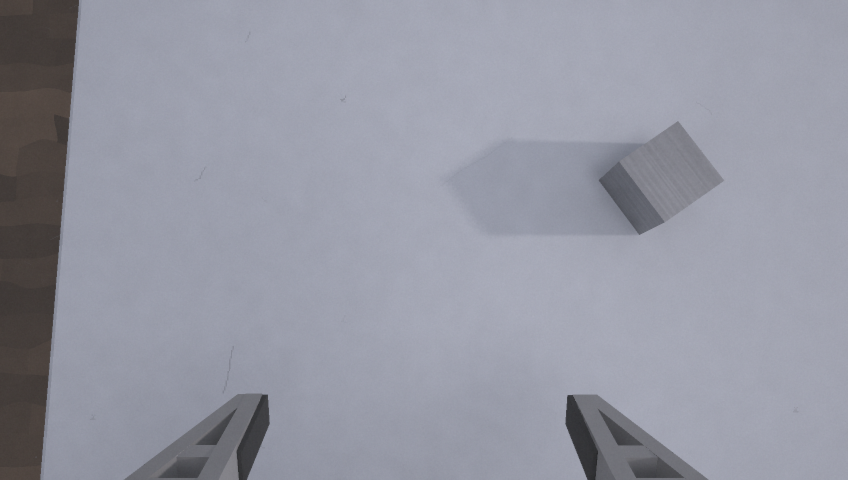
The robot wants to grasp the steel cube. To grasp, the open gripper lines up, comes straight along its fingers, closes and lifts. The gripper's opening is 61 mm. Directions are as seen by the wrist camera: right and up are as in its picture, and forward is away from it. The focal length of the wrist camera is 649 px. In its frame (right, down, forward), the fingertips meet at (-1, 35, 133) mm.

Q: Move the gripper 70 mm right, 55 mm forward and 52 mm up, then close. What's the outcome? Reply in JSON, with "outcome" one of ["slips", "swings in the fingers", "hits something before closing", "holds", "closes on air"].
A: {"outcome": "holds"}

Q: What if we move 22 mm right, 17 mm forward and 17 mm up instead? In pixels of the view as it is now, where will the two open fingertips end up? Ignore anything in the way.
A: (383, 314) and (646, 315)

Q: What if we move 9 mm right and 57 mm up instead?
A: (313, 128) and (610, 129)

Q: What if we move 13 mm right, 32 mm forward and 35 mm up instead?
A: (351, 239) and (590, 240)

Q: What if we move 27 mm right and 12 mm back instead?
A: (398, 425) and (724, 426)
